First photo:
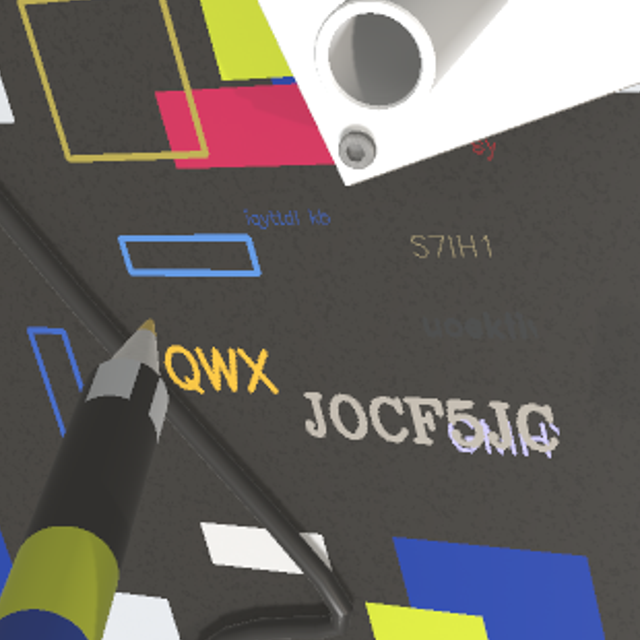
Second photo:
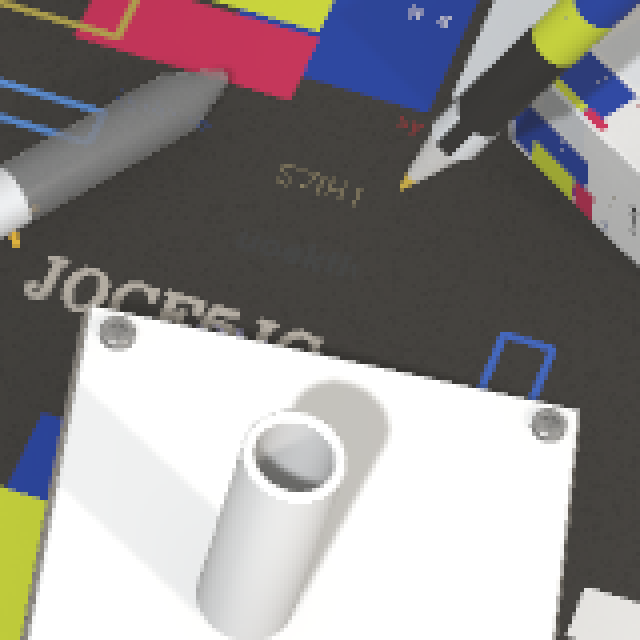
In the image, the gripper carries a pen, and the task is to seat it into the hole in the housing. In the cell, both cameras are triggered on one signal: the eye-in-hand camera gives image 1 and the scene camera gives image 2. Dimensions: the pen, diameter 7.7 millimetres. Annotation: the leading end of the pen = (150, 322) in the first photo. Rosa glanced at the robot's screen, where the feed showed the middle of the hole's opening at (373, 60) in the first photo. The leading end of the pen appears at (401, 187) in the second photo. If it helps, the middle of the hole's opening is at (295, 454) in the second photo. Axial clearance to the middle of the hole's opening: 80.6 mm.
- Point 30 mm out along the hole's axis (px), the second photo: (328, 357)
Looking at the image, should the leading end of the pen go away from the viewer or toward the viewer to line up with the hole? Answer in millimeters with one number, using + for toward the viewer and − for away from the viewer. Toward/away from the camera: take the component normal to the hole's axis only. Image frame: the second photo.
-2.0
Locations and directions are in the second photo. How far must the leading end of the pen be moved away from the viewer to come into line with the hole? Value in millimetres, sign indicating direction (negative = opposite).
2.0
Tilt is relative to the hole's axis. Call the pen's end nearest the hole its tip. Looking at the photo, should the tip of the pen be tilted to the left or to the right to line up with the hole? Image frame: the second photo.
To the right.
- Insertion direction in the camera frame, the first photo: [0.32, -0.36, 0.88]
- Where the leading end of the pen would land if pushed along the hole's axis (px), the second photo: (302, 468)
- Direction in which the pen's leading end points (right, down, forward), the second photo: [-0.48, 0.33, 0.81]
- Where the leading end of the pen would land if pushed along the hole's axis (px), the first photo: (390, 71)
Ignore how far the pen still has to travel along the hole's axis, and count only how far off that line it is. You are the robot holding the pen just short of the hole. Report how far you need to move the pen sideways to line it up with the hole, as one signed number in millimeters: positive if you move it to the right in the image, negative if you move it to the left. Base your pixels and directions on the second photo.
-1.9 mm
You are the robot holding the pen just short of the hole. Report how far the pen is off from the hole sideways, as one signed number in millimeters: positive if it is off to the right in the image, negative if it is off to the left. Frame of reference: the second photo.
+1.9 mm
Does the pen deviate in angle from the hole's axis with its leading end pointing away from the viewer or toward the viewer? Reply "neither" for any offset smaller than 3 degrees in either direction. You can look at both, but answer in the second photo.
neither
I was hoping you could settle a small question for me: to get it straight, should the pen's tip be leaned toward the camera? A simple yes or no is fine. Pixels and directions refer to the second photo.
Yes
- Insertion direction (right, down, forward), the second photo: [-0.23, 0.47, 0.85]
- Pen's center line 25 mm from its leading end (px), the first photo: (111, 439)
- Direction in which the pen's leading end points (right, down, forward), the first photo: [0.04, -0.32, 0.95]
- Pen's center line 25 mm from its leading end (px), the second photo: (482, 110)
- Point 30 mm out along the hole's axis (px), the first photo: (299, 134)
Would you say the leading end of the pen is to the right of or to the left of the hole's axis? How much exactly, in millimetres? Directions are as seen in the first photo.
Right, 2.4 mm
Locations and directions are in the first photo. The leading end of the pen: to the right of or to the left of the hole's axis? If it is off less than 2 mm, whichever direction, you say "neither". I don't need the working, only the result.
Right
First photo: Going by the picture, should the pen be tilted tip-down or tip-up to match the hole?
tip-up
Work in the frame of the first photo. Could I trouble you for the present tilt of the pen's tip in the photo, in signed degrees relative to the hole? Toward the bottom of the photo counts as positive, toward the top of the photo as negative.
+3°
